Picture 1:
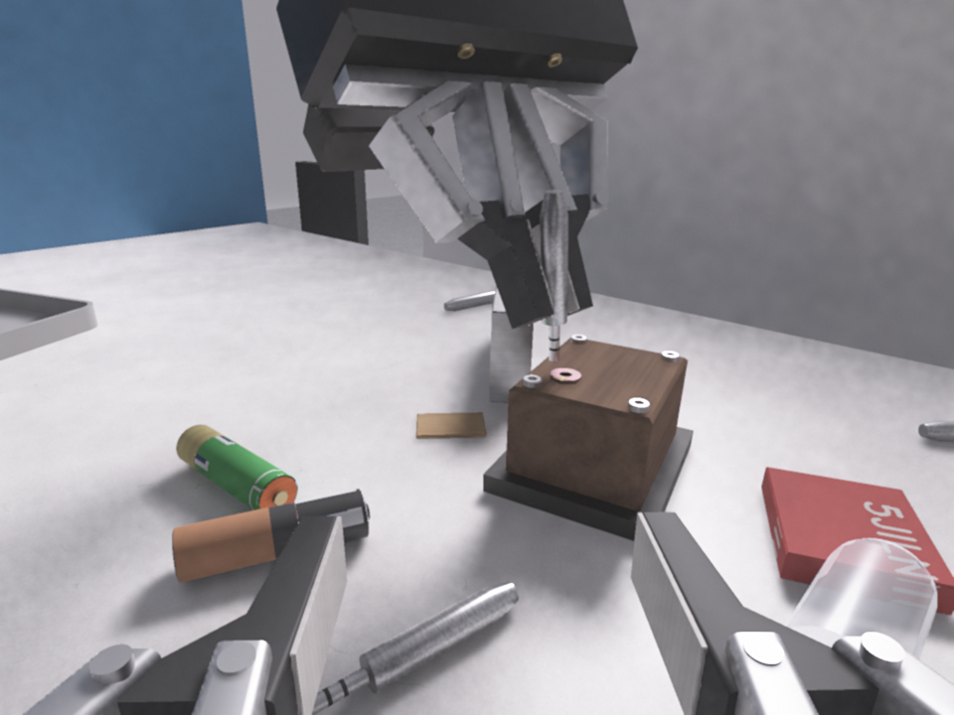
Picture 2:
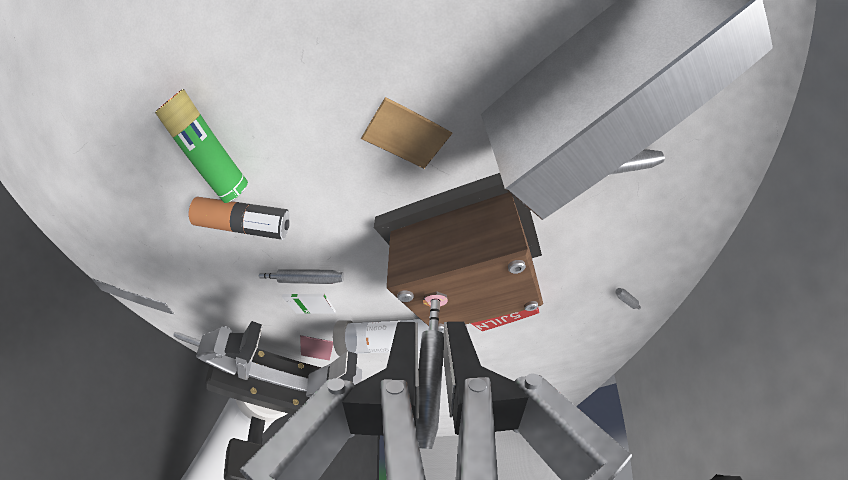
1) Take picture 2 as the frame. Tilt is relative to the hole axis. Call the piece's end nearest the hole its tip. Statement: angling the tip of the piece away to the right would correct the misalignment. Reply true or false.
false
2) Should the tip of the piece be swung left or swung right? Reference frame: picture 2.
It should be swung left.
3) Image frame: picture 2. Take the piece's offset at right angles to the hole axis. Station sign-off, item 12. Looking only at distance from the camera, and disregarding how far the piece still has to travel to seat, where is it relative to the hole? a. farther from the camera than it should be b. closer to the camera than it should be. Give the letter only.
b
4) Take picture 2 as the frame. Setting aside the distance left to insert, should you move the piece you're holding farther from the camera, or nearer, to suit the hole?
Farther
